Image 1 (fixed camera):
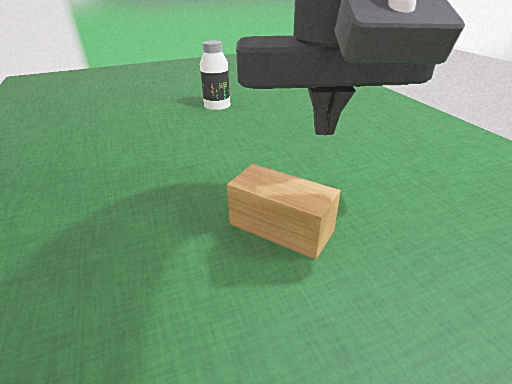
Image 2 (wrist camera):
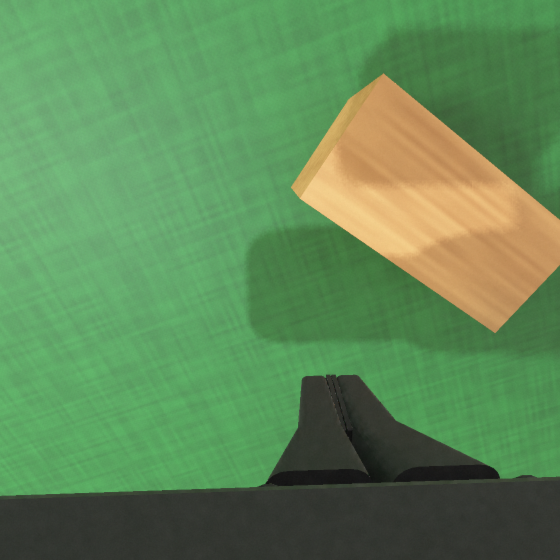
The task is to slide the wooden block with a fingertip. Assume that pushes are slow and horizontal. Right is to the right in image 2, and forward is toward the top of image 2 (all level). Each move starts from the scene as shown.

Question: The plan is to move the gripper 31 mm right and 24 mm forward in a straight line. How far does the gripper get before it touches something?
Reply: All the way

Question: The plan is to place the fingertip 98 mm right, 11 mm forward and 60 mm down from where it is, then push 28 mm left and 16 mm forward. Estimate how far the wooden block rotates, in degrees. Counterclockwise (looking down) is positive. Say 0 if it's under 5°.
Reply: 0

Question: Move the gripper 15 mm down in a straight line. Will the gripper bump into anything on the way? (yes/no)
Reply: no

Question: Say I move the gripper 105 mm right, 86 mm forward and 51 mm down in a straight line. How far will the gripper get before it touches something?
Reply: About 84 mm

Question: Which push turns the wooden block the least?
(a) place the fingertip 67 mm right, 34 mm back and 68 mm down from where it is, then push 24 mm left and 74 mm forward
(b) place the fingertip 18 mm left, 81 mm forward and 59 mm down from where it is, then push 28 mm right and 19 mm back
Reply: (b)

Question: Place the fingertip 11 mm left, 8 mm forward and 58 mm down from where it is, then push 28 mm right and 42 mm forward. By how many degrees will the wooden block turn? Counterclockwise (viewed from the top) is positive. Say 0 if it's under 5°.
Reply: -29

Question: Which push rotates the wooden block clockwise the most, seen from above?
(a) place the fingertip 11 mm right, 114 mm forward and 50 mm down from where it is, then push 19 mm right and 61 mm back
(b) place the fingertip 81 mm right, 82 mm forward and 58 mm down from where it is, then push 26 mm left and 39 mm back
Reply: (b)

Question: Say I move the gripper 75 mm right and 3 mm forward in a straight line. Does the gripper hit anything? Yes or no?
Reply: No

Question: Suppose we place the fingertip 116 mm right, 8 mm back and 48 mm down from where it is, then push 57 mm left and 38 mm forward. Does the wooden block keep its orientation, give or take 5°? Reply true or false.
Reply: true
